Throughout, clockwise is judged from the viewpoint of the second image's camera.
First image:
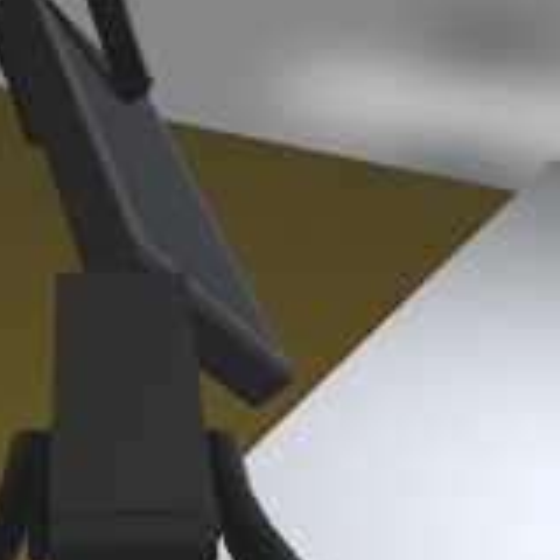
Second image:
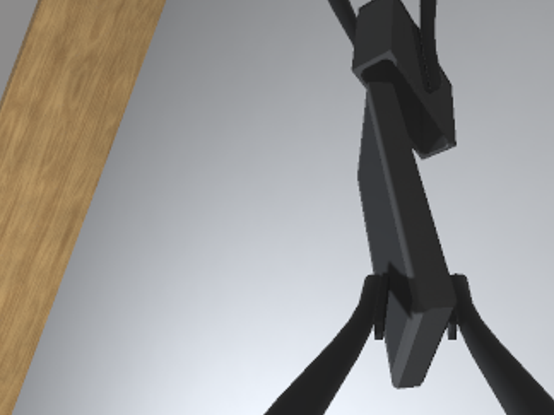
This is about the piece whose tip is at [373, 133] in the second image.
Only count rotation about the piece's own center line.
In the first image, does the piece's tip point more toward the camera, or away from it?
Toward

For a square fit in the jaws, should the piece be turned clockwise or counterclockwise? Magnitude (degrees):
11 degrees counterclockwise

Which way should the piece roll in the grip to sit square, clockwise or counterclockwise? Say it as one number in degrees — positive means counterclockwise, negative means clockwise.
11
